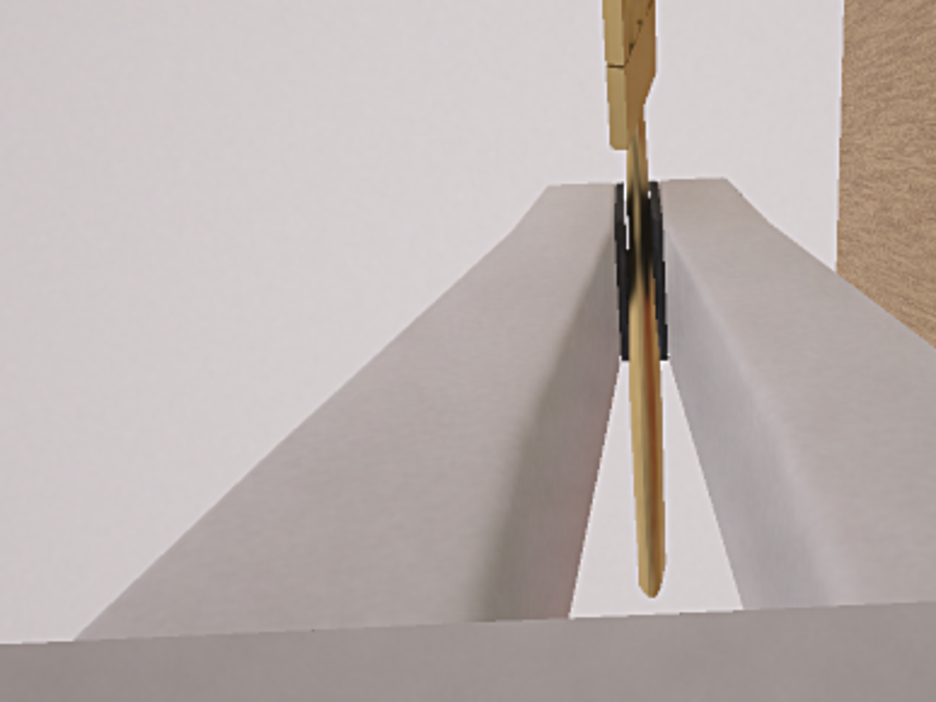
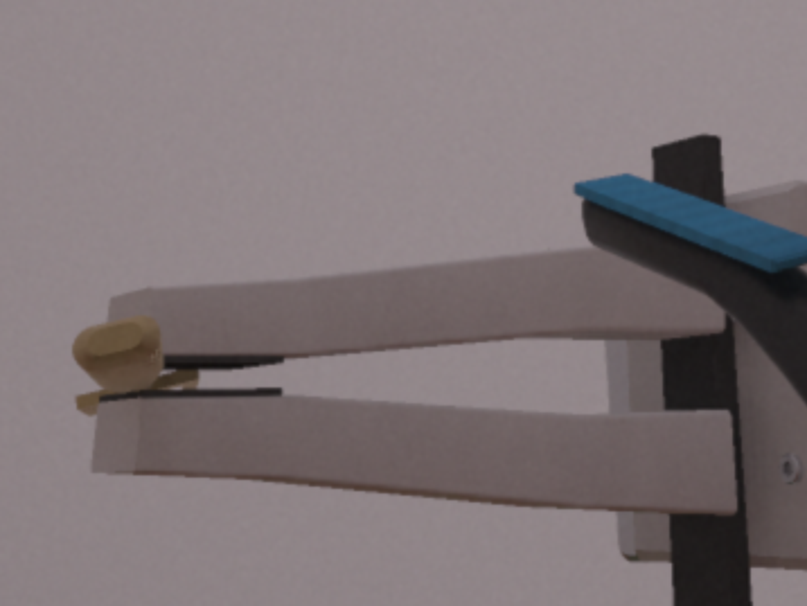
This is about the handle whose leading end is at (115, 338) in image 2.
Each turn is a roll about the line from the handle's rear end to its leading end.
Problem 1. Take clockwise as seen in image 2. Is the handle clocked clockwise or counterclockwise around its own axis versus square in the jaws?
counterclockwise
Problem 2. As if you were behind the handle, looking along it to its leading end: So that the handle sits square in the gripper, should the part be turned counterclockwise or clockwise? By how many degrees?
counterclockwise, 12°
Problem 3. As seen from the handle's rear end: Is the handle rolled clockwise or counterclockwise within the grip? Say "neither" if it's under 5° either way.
clockwise
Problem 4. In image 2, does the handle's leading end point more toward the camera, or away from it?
toward
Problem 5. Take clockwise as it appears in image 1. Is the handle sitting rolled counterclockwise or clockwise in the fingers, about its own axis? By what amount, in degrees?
clockwise, 12°
